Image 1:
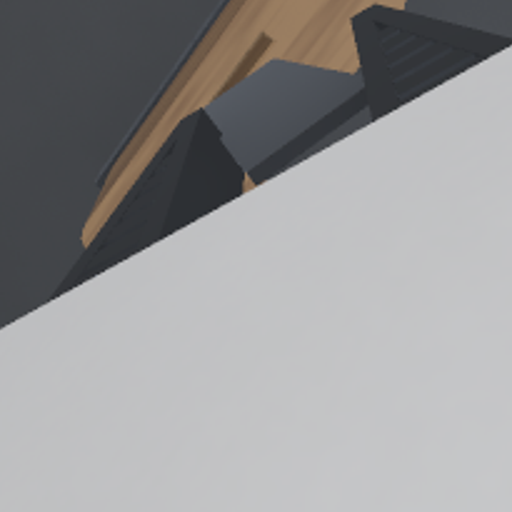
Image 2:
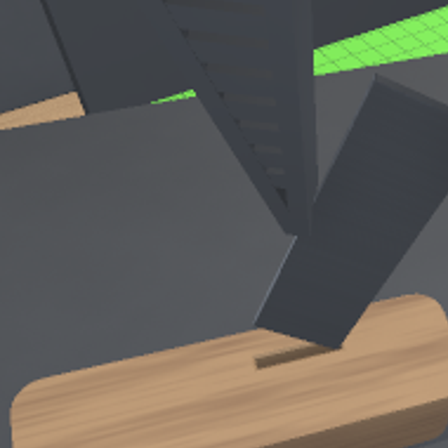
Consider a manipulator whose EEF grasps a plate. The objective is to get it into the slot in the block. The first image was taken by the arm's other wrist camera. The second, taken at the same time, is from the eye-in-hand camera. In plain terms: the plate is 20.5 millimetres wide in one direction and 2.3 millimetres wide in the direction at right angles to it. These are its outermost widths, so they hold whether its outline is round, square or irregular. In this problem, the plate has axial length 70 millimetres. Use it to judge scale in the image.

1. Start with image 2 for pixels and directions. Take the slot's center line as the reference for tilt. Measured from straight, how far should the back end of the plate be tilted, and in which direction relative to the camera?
3.1°, toward the camera
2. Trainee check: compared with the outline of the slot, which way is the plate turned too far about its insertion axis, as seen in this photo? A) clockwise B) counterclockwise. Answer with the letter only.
A
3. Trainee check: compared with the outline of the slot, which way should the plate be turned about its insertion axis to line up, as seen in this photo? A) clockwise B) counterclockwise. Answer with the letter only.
B
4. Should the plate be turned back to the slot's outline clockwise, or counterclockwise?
counterclockwise
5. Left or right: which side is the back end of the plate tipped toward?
Right
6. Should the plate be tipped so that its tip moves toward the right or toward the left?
Its tip should move toward the right.
